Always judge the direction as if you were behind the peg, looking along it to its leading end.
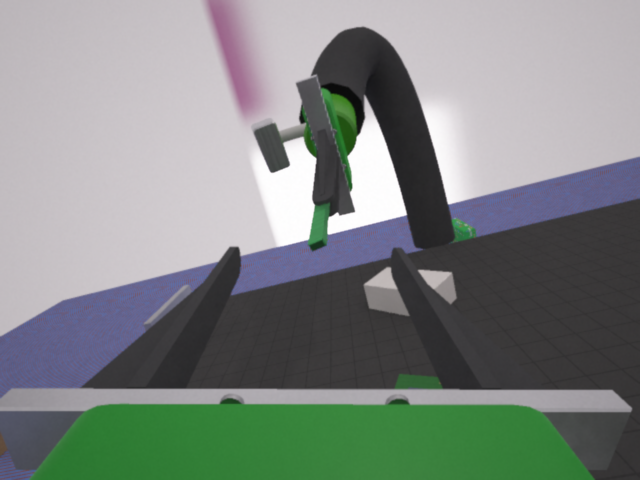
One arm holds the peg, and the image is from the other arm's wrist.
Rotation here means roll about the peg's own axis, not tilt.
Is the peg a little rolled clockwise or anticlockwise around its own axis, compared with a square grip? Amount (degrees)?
clockwise, 10°

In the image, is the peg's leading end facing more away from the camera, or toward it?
toward
